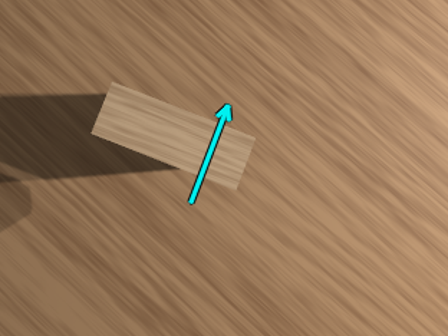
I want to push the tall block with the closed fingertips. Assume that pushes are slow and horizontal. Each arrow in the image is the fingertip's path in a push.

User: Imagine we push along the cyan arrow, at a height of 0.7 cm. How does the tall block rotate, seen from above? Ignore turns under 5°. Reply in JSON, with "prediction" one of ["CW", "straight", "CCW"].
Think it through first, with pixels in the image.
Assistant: The push goes from (191, 201) to (227, 106).
In the image, it goes mostly up.
The center of mass is at (177, 131).
The push's line passes right of the center of mass.
Pushing up, right of the center of mass, turns it counterclockwise.
Answer: {"prediction": "CCW"}
